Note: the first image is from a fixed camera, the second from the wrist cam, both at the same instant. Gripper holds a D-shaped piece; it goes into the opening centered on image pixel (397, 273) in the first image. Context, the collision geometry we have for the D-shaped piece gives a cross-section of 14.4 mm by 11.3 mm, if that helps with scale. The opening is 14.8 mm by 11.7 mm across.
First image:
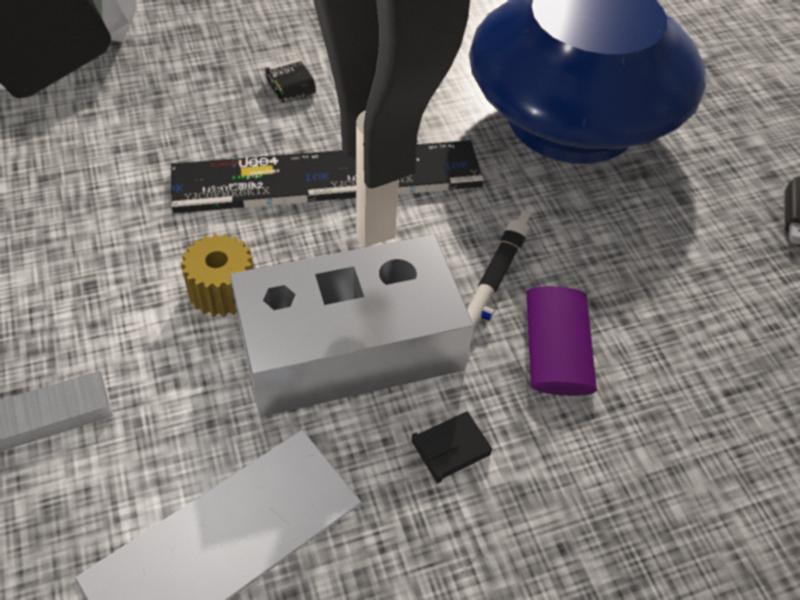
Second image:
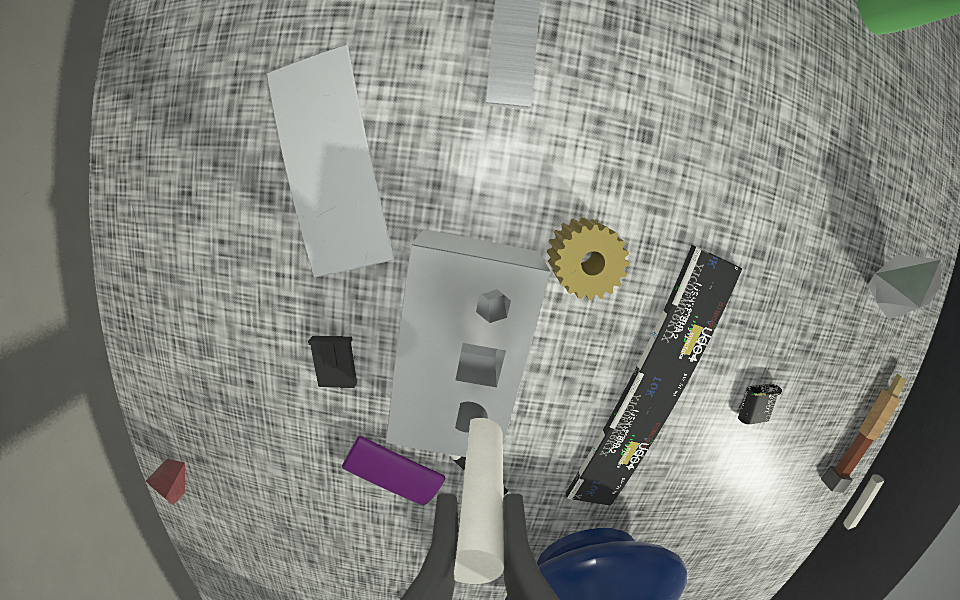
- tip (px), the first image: [376, 234]
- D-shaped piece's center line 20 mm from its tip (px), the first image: [377, 197]
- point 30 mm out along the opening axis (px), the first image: [401, 220]
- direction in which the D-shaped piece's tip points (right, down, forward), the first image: [-0.04, 0.58, 0.82]
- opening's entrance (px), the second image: [468, 417]
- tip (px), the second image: [480, 435]
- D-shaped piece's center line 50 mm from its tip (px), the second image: [473, 553]
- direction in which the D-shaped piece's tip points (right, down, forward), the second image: [0.04, -0.30, 0.95]
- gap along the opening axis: 21.5 mm
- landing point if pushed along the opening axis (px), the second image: [481, 401]
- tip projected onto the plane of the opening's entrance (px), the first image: [374, 271]
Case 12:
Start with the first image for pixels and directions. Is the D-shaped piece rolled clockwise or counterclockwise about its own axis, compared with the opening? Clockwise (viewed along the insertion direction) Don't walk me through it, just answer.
counterclockwise
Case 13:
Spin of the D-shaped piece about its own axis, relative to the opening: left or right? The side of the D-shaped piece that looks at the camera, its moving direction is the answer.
right
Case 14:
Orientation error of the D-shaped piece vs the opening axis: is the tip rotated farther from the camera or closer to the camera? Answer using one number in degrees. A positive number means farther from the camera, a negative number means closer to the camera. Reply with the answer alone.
2
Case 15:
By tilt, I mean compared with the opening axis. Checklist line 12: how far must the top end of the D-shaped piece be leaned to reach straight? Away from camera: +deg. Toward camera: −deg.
2°
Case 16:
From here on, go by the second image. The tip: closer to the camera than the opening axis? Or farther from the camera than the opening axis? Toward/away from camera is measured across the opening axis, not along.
closer
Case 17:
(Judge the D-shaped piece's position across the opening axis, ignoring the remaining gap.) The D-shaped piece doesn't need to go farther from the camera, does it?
Yes, it does.
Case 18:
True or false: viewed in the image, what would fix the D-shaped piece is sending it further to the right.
False
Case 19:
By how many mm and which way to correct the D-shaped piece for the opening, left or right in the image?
4.6 mm left
